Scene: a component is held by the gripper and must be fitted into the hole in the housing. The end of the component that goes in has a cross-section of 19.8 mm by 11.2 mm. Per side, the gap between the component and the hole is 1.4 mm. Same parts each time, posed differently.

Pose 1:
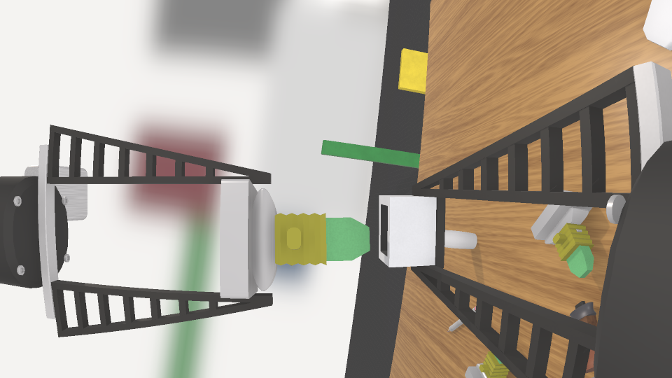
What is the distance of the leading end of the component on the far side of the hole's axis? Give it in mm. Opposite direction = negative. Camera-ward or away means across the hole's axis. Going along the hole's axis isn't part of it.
2.5
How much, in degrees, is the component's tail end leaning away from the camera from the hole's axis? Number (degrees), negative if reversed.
0

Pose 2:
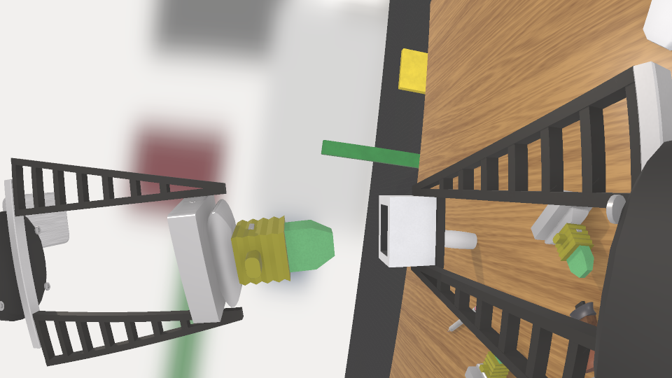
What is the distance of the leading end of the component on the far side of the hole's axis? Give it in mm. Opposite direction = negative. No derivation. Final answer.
-4.1
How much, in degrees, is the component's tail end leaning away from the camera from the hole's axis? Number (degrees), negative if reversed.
1

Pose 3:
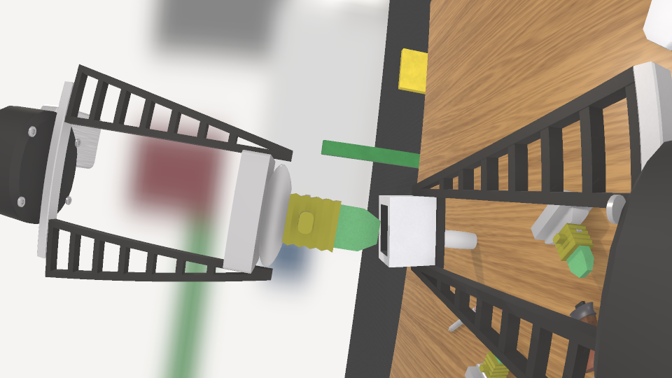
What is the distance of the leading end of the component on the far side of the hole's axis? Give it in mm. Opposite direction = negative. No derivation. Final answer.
2.1
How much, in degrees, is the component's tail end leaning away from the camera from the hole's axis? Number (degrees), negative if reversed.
-1

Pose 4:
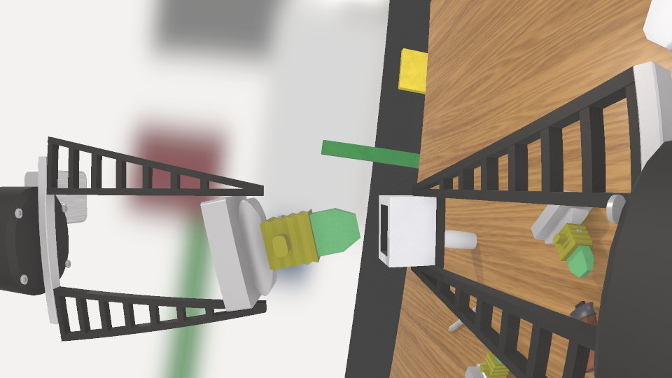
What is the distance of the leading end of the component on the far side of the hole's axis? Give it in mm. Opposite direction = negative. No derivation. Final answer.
2.0
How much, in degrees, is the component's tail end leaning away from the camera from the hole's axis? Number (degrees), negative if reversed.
8

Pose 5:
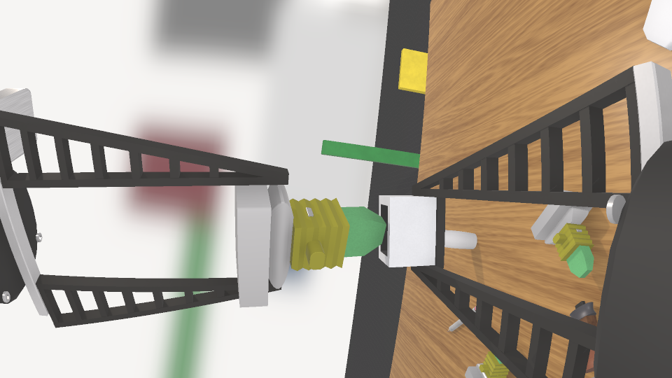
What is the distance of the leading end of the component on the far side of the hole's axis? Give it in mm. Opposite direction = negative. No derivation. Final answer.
-1.9
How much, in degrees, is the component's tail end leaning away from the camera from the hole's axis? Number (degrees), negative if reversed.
-11

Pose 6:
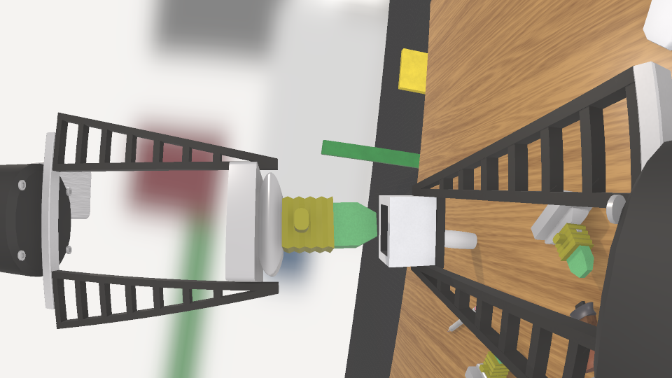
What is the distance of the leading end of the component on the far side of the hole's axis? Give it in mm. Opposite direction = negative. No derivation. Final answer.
0.9
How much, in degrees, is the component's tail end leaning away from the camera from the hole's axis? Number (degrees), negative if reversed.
0

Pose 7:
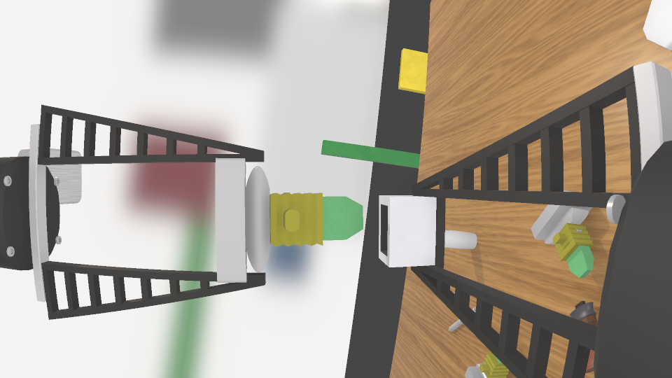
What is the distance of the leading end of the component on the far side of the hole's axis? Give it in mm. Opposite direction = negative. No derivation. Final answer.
3.3
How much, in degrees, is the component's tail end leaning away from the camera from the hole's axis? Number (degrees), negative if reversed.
-7

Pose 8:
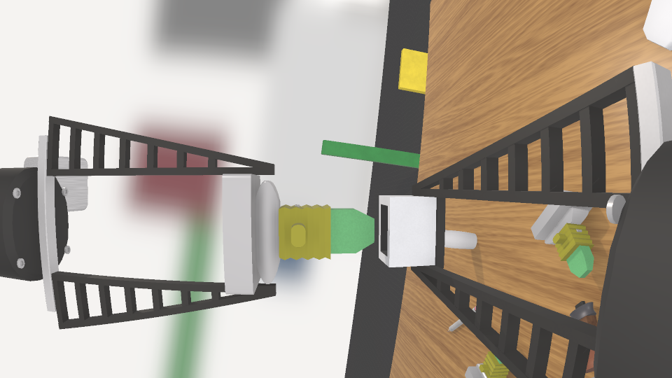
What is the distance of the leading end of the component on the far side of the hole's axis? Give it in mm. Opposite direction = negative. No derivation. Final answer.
0.0
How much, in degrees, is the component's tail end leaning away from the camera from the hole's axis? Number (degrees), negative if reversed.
0
